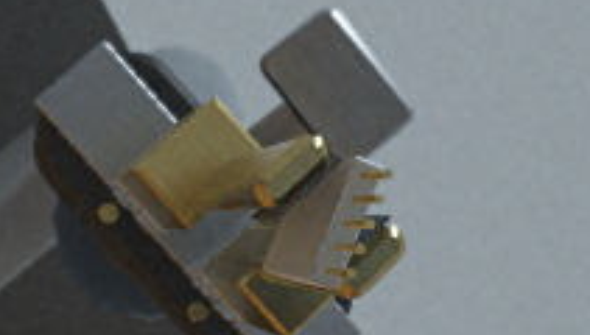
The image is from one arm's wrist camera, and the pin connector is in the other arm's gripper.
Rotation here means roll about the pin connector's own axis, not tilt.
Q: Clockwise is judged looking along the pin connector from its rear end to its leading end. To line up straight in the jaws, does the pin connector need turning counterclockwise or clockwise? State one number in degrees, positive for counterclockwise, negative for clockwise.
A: 26
